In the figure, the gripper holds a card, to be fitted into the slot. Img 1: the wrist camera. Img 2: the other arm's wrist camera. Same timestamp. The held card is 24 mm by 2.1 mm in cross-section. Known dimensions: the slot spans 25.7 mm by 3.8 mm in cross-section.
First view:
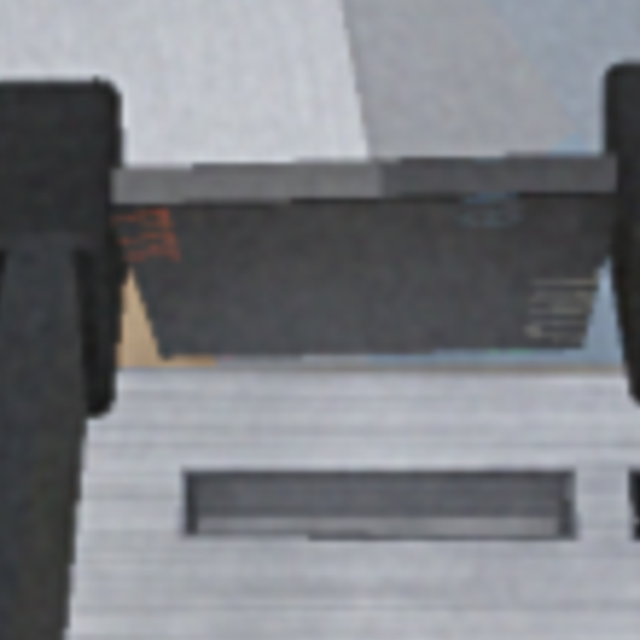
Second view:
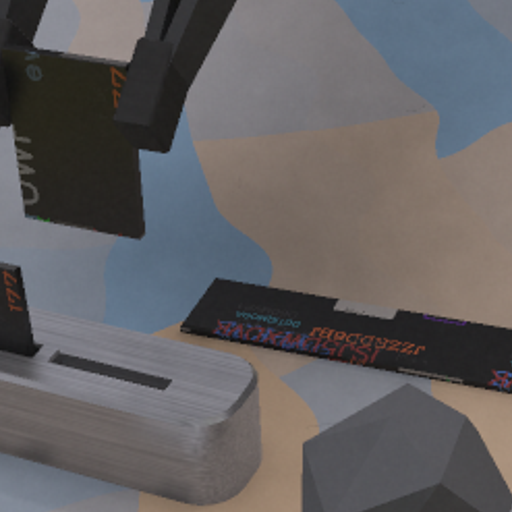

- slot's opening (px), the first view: [376, 503]
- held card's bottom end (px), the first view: [369, 337]
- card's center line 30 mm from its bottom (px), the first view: [363, 191]
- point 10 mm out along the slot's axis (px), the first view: [375, 468]
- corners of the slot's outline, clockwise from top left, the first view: [186, 475], [568, 476], [570, 532], [186, 531]
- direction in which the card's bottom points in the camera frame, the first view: [0.09, 0.35, 0.93]
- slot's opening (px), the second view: [110, 369]
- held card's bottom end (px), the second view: [84, 226]
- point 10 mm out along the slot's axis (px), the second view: [104, 327]
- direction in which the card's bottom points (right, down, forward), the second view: [0.03, 0.76, 0.65]
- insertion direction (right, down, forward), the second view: [0.05, 0.73, 0.69]
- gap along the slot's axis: 33 mm
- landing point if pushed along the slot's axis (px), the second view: [105, 374]
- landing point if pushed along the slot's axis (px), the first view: [375, 474]

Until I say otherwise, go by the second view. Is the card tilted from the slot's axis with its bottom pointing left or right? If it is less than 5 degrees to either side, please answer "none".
none

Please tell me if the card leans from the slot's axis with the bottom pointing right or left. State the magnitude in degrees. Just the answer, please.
left, 2 degrees

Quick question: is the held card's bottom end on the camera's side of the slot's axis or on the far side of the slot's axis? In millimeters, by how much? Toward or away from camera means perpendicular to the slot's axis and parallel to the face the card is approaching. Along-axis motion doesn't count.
camera's side, 2 mm

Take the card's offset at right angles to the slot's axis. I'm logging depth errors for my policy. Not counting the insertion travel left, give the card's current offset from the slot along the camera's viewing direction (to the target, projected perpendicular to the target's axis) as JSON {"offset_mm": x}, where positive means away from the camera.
{"offset_mm": -2}

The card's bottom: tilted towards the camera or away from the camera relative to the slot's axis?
towards

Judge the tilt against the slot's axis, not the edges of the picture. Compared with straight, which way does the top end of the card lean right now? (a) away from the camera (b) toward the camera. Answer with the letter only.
a

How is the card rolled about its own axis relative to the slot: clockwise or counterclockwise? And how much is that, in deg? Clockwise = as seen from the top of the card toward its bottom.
counterclockwise, 1 degree
